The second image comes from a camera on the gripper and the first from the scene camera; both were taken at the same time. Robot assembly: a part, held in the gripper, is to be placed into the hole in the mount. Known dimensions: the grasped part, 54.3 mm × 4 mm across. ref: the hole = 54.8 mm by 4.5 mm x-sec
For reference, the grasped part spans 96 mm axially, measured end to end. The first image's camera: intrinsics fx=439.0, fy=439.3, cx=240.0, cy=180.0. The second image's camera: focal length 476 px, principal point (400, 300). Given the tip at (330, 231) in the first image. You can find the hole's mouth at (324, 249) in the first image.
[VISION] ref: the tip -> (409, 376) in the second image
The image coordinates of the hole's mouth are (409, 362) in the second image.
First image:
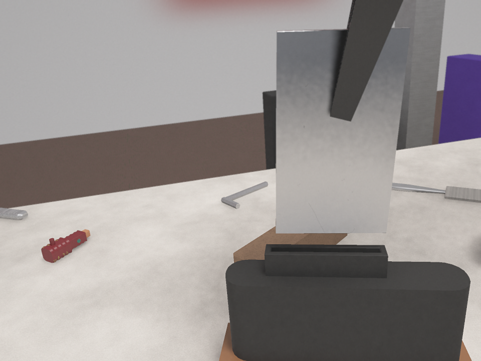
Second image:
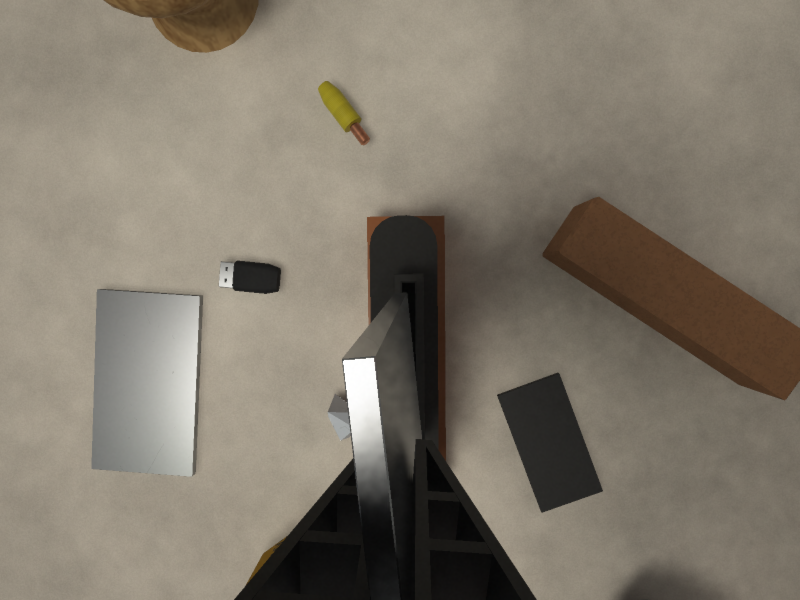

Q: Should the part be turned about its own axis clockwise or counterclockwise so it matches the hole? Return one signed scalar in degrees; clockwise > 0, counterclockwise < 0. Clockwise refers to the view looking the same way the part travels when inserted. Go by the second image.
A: +5
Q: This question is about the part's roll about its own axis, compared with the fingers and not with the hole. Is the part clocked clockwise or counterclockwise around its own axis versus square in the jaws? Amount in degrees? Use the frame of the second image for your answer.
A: 9° counterclockwise
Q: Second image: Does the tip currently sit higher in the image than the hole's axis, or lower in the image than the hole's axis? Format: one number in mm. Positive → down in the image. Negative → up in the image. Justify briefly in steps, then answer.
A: Tip at (409, 376), hole at (409, 362)
Gap along the axis ≈ 10.1 mm
Pushed straight in, it lands at (409, 370)
Its miss has a component of 7.9 px down in the image
Scale that way ≈ 2.88 px/mm
Offset = 7.9 / 2.88 = 2.7 mm
=> +2.7
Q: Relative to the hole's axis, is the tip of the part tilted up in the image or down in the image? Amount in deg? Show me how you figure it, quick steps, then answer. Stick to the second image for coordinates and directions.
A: Tip at (409, 376)
50 mm back along its center line: (401, 434)
If it were straight, that would be at (406, 424)
The difference has a component of 10.1 px down in the image
At about 4.51 px/mm, that's 10.1 / 4.51 = 2.2 mm
Its back end leans asin(2.2 / 50) = 3° that way, so its tip points up in the image
=> 3° up
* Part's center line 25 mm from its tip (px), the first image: (332, 185)
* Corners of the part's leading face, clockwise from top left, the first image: (275, 229), (384, 229), (386, 233), (275, 233)
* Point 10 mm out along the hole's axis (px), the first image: (324, 231)
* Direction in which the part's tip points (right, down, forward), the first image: [0.03, 0.92, 0.39]
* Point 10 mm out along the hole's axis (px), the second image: (408, 367)
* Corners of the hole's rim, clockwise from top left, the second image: (401, 282), (415, 282), (416, 440), (403, 440)
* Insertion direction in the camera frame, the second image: [0.03, -0.05, 1.00]
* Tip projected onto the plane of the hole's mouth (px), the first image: (330, 249)
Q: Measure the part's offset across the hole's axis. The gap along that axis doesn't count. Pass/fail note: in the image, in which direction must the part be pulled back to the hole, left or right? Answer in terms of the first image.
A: Left
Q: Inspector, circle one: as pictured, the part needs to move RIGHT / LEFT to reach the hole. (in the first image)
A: Left
